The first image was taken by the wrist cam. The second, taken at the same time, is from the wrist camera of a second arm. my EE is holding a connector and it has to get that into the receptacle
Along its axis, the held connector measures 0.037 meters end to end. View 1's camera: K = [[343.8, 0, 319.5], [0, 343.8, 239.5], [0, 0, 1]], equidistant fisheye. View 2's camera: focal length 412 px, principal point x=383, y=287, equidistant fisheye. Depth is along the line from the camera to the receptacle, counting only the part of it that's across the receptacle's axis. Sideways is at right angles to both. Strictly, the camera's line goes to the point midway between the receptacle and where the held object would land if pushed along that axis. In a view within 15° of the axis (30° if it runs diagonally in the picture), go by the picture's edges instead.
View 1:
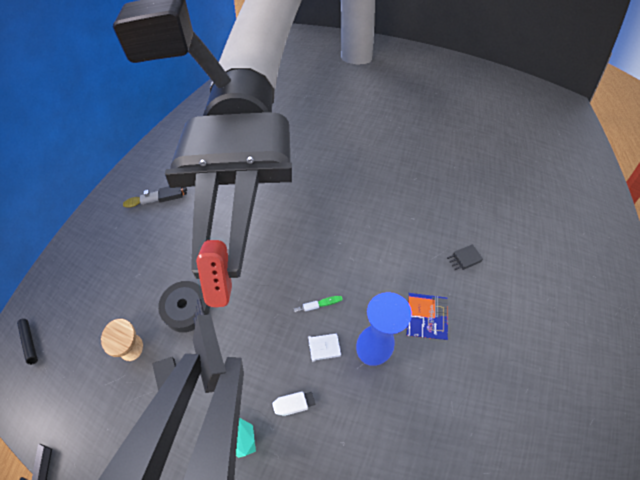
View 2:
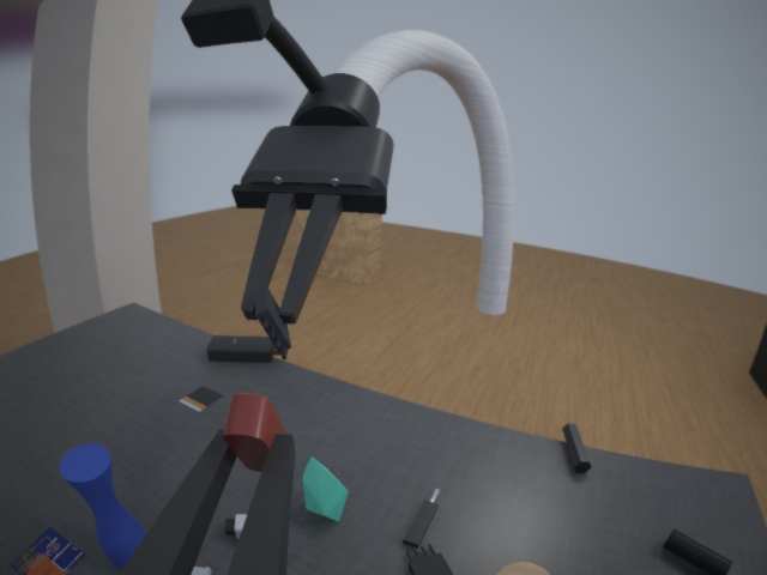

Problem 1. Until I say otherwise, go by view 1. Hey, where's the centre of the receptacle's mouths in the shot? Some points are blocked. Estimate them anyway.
x=215, y=277
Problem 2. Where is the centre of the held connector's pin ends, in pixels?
x=197, y=309
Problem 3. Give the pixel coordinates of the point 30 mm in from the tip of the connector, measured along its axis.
x=210, y=367
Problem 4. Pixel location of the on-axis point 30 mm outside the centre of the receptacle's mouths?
x=205, y=312
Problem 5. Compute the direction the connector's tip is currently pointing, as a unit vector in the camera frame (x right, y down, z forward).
[-0.38, -0.71, 0.60]
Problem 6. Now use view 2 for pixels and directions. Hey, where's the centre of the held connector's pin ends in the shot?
x=275, y=343
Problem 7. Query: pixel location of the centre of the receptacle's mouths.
x=253, y=410
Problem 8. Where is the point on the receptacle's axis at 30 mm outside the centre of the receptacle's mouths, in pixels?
x=266, y=344
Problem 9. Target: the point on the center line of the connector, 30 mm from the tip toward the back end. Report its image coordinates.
x=271, y=311
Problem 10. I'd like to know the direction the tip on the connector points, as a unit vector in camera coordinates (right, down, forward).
[0.29, 0.38, -0.88]
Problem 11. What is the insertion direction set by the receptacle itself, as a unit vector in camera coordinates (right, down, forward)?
[0.00, 0.71, -0.70]
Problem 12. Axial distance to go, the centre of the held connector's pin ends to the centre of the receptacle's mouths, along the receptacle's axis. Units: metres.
0.0295 m
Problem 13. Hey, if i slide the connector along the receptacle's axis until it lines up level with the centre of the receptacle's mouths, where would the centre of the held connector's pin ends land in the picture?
x=262, y=409
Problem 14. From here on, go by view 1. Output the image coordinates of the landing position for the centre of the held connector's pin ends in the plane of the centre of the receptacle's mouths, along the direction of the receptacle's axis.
x=208, y=275
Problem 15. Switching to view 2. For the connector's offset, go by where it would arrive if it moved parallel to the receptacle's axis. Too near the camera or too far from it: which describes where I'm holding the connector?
Too near the camera.
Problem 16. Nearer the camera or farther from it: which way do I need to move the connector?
Farther from it.
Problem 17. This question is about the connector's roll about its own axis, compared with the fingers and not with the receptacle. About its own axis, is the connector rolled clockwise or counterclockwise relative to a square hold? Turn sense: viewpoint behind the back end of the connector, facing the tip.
clockwise
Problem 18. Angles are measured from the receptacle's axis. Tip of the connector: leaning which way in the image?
Right
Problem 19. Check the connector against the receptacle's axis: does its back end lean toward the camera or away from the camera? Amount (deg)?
away, 26°
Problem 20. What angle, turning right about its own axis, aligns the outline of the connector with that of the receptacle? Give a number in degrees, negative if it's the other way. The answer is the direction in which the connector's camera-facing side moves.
+18
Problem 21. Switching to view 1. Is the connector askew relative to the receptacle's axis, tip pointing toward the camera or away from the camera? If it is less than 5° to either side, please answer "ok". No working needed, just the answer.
toward
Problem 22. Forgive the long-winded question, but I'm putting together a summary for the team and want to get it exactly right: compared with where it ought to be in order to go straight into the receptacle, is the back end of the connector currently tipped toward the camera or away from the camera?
Away
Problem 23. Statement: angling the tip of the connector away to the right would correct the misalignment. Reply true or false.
true
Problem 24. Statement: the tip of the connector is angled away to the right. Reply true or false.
false
